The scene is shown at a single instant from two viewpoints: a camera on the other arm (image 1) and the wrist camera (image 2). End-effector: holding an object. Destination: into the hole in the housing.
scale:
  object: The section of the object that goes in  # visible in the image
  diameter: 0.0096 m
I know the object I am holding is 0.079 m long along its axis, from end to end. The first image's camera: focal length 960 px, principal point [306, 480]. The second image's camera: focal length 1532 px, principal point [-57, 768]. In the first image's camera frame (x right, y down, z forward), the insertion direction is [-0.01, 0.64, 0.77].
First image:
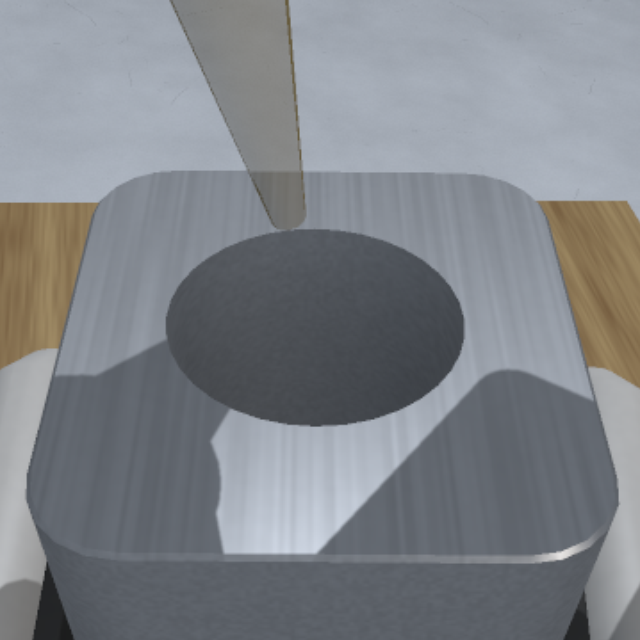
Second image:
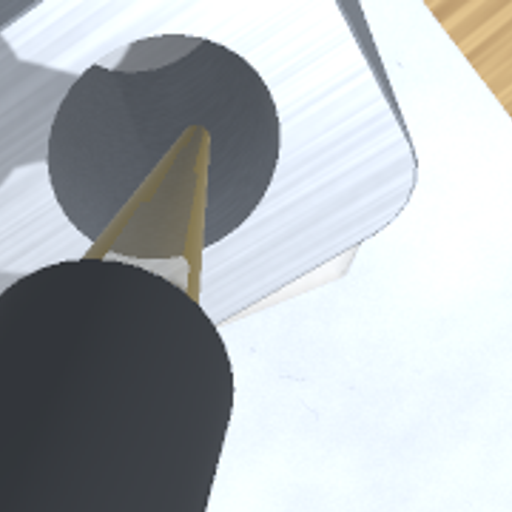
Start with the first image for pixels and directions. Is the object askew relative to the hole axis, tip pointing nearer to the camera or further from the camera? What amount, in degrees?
further, 9°
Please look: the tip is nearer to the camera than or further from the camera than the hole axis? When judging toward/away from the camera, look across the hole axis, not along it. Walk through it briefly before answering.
The first image: tip at [288, 217], hole at [315, 317]
The second image: tip at [195, 139], hole at [162, 153]
Let g be the gap along the axis, d the offset away from the first image's camera, and s the offset to the right in the first image
s ≈ -1.5 mm
In the first image it looks 5.3 mm out along the axis: 0.76 g + 0.65 d + 0.01 s = 5.3
In the second image it looks 2.3 mm across the axis (right is positive): 0.92 d + 0.39 s = 2.3
Solving: g = 4.3 mm, d = 3.1 mm
Answer: further
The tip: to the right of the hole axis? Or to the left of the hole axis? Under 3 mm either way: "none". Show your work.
Tip at [288, 217], hole at [315, 317]
Gap along the axis ≈ 4.3 mm
Pushed straight in, it lands at [288, 282]
Its miss has a component of 26.6 px to the left
Scale that way ≈ 18.01 px/mm
Offset = 26.6 / 18.01 = 1.5 mm
Answer: none
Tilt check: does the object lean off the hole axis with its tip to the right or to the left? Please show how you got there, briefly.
Tip at [288, 217]
10 mm back along its center line: [245, 50]
If it were straight, that would be at [286, 28]
The difference has a component of 41.2 px to the left
At about 22.36 px/mm, that's 41.2 / 22.36 = 1.8 mm
Its tail end leans asin(1.8 / 10) = 10° that way, so its tip points to the right
Answer: right
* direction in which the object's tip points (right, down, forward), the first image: [0.18, 0.51, 0.84]
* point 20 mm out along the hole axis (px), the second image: [183, 303]
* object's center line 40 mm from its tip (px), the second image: [73, 452]
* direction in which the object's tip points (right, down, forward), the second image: [0.26, -0.67, 0.70]
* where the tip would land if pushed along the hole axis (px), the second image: [190, 111]
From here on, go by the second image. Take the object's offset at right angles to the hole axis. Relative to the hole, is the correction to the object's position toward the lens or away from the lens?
Away from the lens
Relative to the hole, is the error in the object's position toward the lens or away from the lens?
Toward the lens
